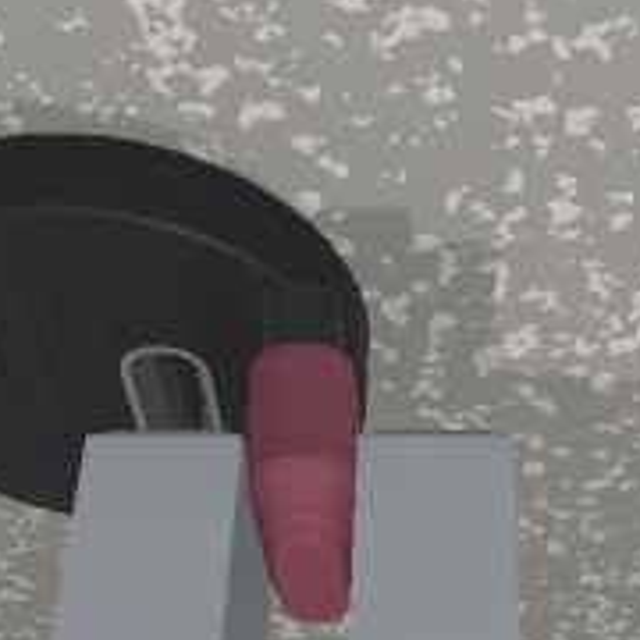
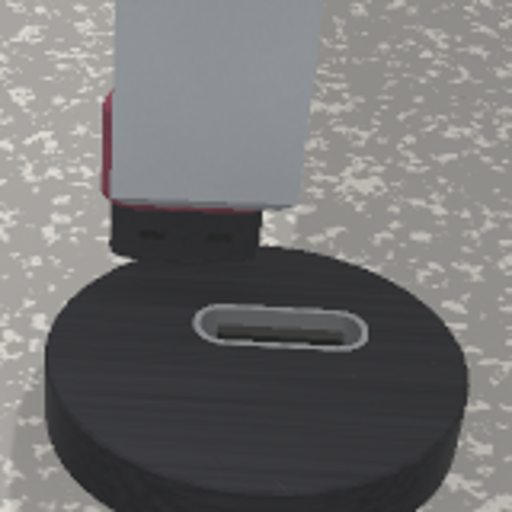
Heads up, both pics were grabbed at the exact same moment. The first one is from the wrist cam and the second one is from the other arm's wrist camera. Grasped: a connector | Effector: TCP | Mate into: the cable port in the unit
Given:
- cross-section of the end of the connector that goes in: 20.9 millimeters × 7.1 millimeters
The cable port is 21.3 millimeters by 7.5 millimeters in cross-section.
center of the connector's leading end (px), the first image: [309, 350]
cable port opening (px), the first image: [176, 414]
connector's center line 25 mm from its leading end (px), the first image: [311, 567]
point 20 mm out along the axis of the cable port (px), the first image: [155, 574]
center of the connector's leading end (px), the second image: [184, 249]
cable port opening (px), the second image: [280, 327]
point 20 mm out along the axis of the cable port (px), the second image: [296, 192]
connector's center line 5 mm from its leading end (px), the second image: [186, 216]
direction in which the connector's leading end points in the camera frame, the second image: [-0.03, 0.79, 0.62]
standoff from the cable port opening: 1.5 mm
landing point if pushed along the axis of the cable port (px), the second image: [183, 259]
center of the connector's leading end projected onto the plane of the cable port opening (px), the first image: [310, 337]
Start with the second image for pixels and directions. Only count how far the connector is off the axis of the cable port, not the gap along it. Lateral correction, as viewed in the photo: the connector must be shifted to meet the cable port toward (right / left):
Right
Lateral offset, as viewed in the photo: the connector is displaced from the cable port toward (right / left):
Left
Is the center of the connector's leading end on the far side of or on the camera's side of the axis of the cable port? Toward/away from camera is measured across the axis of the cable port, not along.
far side
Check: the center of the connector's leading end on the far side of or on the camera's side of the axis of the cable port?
far side
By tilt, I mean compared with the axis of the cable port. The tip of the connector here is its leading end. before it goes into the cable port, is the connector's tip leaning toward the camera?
yes
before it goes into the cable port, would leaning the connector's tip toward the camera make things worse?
yes
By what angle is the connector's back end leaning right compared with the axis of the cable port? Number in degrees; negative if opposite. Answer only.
0
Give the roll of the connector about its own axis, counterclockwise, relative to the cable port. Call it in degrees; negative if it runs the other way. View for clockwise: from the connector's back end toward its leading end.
1
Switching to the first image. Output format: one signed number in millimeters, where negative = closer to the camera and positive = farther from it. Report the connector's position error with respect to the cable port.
-15.9
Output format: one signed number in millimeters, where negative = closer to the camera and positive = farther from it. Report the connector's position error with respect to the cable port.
-15.9
